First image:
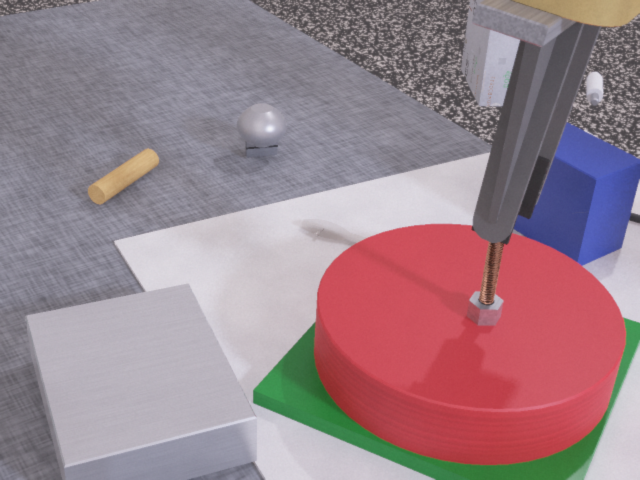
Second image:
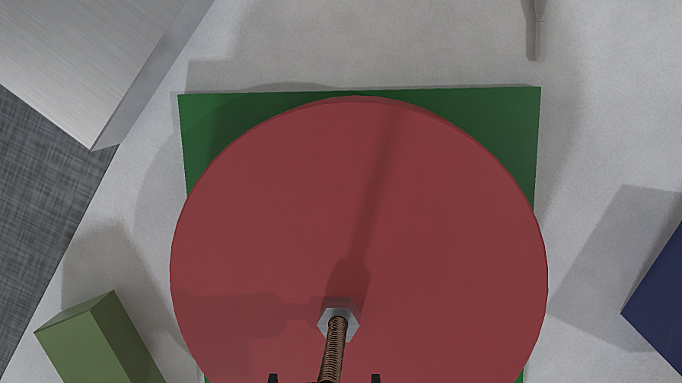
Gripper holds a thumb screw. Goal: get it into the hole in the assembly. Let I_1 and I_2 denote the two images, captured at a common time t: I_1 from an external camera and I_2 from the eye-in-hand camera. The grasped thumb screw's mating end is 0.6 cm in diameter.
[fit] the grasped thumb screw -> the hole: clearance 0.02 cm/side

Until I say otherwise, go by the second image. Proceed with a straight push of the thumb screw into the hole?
Yes. It's lined up and straight, so guide it straight in.
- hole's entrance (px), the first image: [486, 300]
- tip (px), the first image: [486, 299]
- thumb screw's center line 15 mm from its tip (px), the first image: [491, 268]
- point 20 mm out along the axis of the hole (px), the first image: [493, 258]
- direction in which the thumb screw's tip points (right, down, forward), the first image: [-0.04, 0.83, 0.55]
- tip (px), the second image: [338, 325]
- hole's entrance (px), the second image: [338, 325]
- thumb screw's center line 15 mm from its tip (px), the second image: [334, 349]
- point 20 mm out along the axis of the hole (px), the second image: [332, 358]
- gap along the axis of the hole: 0.2 mm
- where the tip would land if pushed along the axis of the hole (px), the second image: [338, 324]
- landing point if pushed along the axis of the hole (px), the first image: [486, 300]
